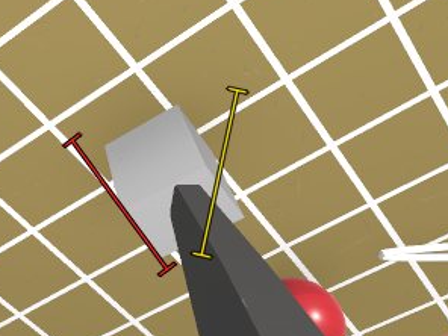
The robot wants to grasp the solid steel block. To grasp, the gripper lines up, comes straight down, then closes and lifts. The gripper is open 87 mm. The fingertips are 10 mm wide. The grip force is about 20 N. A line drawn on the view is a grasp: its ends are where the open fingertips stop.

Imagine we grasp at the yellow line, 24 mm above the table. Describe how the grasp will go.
It slips out as the fingers close.
